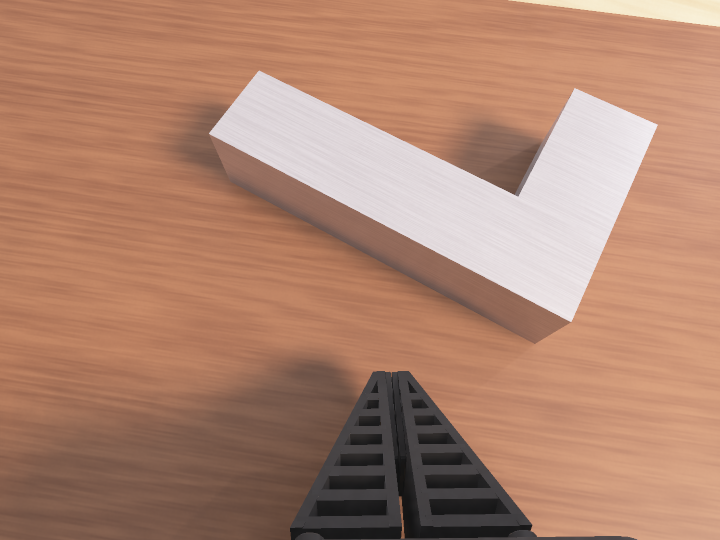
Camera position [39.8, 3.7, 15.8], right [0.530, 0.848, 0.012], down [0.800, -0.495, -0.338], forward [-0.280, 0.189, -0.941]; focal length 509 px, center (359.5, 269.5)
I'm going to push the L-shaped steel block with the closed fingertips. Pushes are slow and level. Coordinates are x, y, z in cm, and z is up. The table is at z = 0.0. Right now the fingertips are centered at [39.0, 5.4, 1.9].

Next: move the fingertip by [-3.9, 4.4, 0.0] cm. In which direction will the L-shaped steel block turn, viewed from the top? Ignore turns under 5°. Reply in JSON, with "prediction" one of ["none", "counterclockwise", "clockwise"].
{"prediction": "none"}

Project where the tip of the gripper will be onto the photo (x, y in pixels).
[438, 202]
